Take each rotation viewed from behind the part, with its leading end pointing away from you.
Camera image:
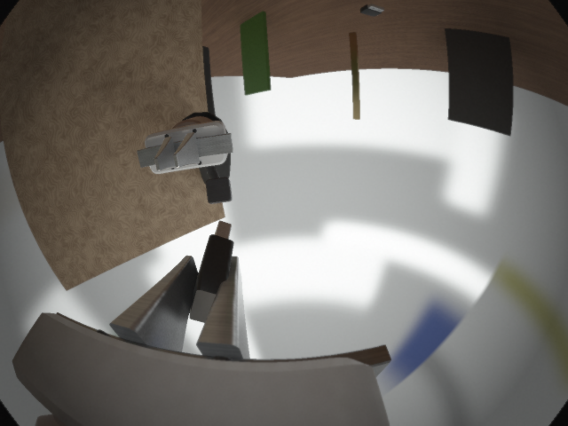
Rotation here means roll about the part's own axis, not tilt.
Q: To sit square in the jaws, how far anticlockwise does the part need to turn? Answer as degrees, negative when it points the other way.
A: 26
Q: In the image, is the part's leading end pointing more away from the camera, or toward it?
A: away
